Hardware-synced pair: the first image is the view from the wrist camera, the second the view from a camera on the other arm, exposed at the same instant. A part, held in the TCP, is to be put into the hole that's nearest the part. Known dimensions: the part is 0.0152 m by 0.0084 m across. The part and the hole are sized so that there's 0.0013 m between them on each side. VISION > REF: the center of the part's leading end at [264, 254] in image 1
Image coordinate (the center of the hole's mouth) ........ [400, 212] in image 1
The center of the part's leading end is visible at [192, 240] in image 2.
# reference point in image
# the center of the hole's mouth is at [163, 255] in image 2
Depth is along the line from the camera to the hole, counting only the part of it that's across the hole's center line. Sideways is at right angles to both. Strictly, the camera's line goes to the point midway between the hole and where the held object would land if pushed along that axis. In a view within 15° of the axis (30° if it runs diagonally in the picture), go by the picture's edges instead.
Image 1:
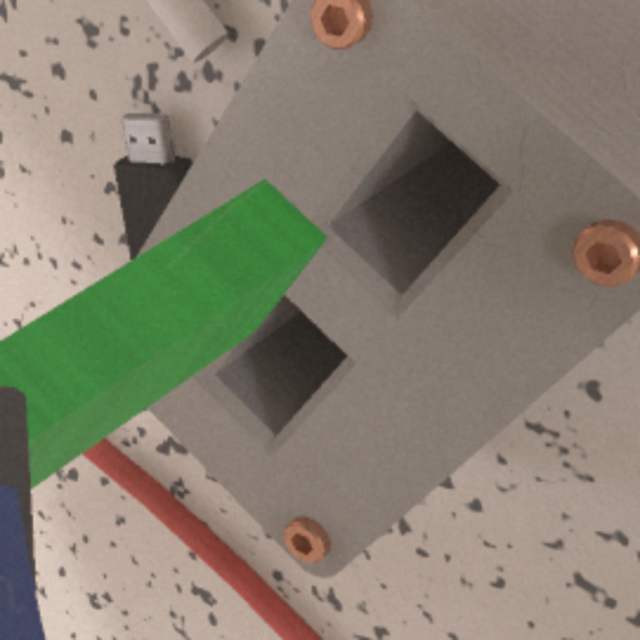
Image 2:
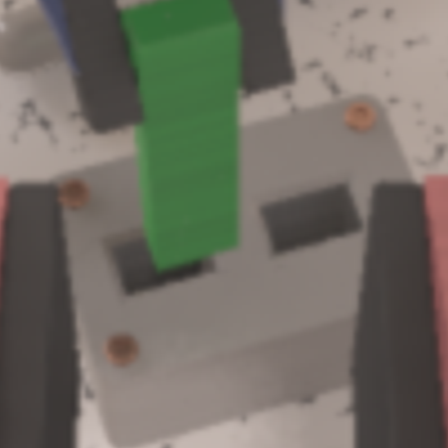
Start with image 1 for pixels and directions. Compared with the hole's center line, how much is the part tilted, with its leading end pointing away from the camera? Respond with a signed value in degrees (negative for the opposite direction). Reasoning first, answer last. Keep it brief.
If it were straight, the part would be seen about 44° from end-on
It's seen about 43° from end-on
Its back end leans 44 - 43 = 1° towards the camera, so its leading end points away from the camera
Answer: 1

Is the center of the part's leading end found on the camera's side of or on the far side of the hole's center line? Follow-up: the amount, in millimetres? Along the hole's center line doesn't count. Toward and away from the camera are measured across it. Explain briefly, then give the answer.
Image 1: leading end at [264, 254], hole at [400, 212]
Image 2: leading end at [192, 240], hole at [163, 255]
Let g be the gap along the axis, d the offset away from image 1's camera, and s the offset downward in image 1
s ≈ -4.2 mm
In image 1 it looks 12.6 mm out along the axis: 0.63 g + 0.78 d + 0.02 s = 12.6
In image 2 it looks 5.3 mm across the axis (right is positive): 1.0 d + 0.02 s = 5.3
Solving: g = 13.5 mm, d = 5.4 mm
Answer: Far side, 5.4 mm

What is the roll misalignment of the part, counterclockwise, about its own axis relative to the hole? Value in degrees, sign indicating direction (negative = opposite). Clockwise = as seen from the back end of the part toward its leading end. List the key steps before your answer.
Across its leading end, its midline runs from [240, 231] to [288, 278]
Matched to the hole, that would run from [240, 231] to [288, 278]
So it's rolled about 0°
Answer: 0
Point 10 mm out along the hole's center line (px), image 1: [344, 251]
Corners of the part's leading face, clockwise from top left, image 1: [272, 186], [322, 234], [257, 318], [211, 273]
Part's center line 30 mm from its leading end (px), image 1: [65, 386]
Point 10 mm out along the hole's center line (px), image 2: [161, 230]
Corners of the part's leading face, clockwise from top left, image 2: [150, 234], [223, 214], [234, 246], [161, 267]
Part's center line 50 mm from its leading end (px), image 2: [183, 91]
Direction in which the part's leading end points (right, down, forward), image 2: [0.02, 0.51, 0.86]
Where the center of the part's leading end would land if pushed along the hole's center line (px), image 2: [193, 274]
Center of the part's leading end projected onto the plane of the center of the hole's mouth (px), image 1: [341, 203]

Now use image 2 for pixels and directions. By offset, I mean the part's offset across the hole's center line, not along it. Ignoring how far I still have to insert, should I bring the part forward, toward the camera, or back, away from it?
I should bring it back.

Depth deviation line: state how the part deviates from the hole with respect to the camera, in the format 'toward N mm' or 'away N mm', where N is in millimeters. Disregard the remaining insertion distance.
toward 4.2 mm
